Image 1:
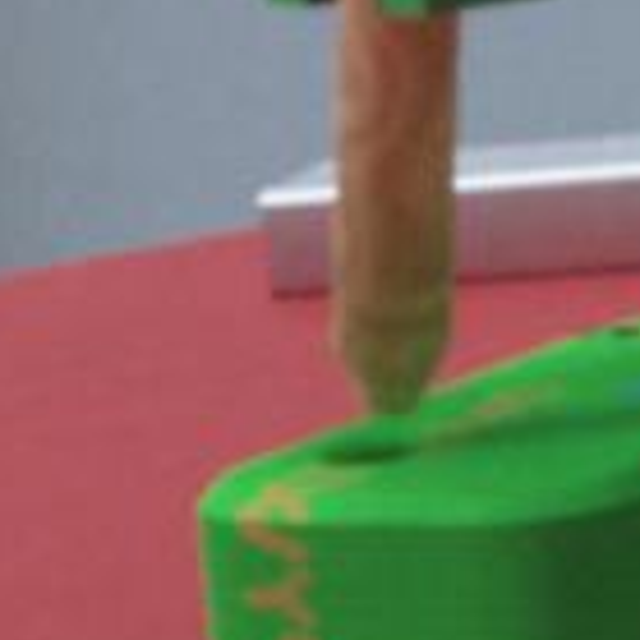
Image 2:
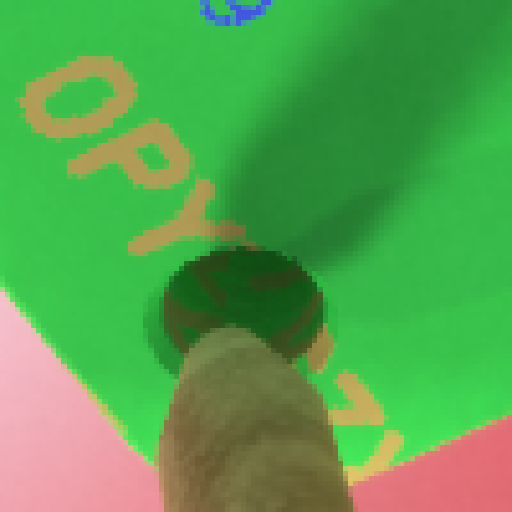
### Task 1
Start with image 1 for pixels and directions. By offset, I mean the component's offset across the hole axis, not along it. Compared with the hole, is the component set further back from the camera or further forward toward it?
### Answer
Further back

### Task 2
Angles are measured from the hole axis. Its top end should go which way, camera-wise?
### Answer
Away from the camera.

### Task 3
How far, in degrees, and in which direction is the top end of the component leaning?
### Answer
6° to the right

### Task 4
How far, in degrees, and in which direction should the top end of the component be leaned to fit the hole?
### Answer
6° to the left

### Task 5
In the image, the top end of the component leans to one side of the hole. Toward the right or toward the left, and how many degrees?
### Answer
Toward the right, 6°
